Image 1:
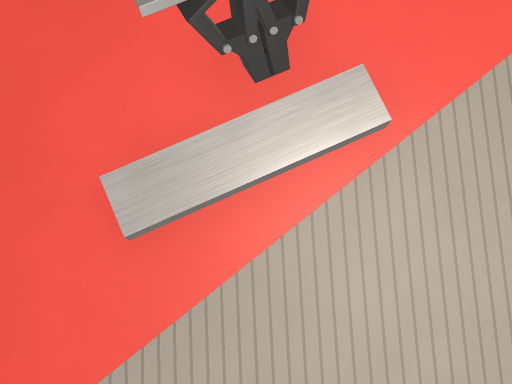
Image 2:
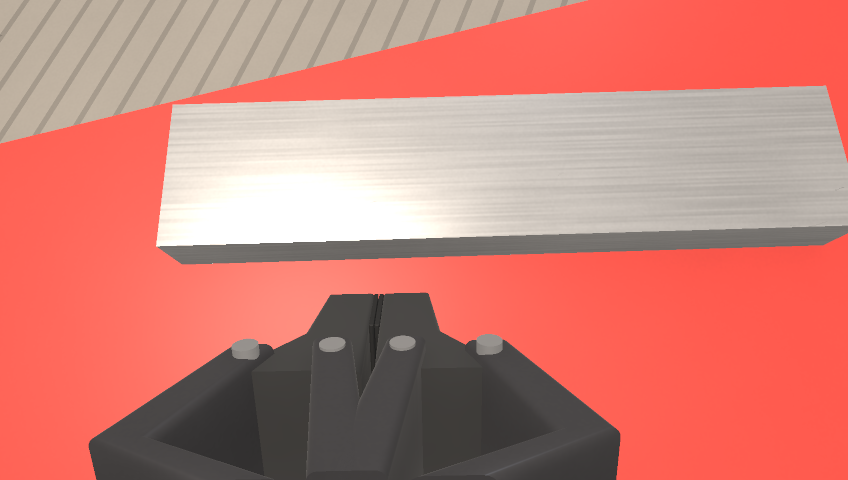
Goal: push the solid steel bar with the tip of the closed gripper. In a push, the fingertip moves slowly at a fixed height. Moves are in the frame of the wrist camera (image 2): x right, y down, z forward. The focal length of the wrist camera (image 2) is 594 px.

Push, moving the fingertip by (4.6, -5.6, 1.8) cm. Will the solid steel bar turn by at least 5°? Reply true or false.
false

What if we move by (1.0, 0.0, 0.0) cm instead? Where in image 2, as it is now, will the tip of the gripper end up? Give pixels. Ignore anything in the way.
(424, 339)

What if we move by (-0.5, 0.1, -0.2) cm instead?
(358, 345)
